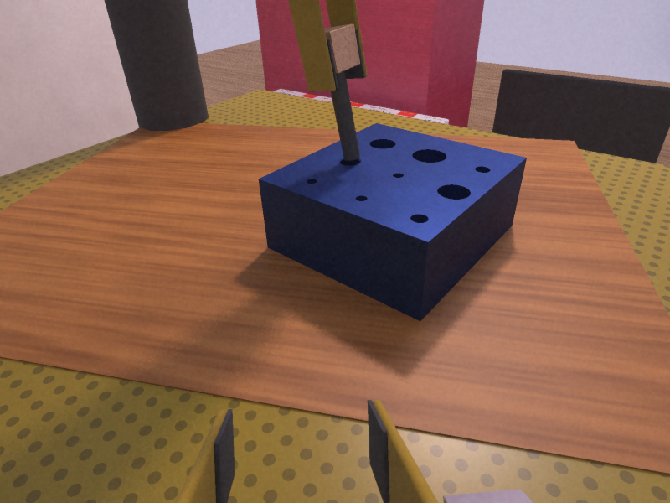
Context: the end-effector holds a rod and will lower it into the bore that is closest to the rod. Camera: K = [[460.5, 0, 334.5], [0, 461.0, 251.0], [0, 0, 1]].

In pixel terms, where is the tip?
(352, 158)
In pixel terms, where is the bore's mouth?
(350, 161)
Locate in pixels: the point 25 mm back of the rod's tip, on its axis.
(344, 116)
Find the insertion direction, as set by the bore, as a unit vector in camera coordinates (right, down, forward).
[0.03, 0.83, 0.56]
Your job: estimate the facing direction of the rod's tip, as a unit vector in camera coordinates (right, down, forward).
[0.20, 0.85, 0.50]
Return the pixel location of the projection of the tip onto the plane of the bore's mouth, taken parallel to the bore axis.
(352, 161)
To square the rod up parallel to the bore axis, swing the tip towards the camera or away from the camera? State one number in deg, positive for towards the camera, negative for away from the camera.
-4
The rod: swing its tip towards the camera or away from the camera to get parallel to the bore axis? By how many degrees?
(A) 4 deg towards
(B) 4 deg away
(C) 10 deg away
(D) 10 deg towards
B
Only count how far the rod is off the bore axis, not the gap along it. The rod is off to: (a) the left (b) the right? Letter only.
b
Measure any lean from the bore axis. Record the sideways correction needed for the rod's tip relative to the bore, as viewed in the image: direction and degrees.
Left, 10°
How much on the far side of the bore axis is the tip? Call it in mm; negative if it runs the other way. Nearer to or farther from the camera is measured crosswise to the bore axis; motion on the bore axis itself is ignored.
-1.0
